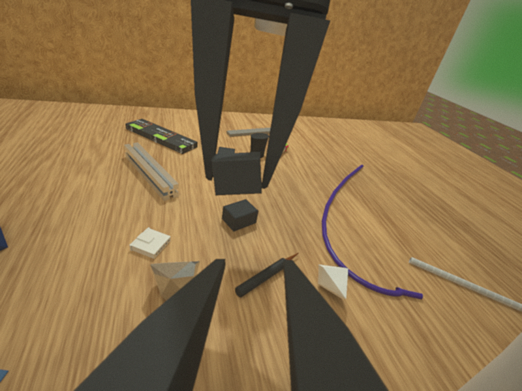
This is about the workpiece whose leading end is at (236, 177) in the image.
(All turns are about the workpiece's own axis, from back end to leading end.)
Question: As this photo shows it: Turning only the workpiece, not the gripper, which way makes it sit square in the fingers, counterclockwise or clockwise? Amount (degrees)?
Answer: 12° clockwise
